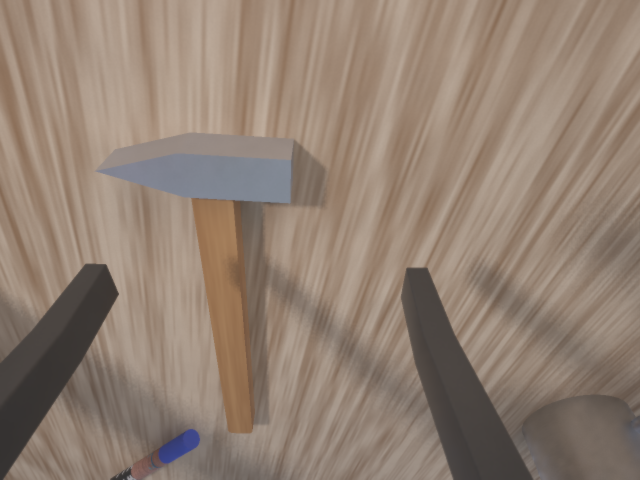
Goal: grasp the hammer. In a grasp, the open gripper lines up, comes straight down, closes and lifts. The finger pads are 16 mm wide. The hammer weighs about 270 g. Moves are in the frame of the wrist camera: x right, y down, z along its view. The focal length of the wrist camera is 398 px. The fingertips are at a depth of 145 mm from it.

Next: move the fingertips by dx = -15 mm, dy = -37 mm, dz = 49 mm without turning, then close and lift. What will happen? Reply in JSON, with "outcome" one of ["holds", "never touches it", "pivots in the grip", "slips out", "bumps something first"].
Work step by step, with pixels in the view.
Open fingertips: (134, 194) and (351, 197)
Their height above the table: 6 mm
Way in: clear.
The fingers overlap it by 15 mm from their tips.
Width at the pads: 46 mm
Once gripped, the pads press on it head-on.
Weight: about 270 g
Center of mass: (220, 201), 8 mm horizontally from the middle of where it's gripped
The pads can hold that.
Answer: {"outcome": "holds"}

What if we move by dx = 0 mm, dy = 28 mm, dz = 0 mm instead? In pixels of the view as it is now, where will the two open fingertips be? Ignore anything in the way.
(113, 357) and (403, 360)

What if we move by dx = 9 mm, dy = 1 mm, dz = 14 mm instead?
(152, 280) and (417, 283)

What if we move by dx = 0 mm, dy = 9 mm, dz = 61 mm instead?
(174, 285) and (378, 288)

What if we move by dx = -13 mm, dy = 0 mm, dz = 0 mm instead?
(77, 279) and (368, 283)

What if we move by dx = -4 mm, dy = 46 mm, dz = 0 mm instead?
(102, 407) and (392, 410)

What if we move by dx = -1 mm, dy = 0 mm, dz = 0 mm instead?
(109, 279) and (399, 283)
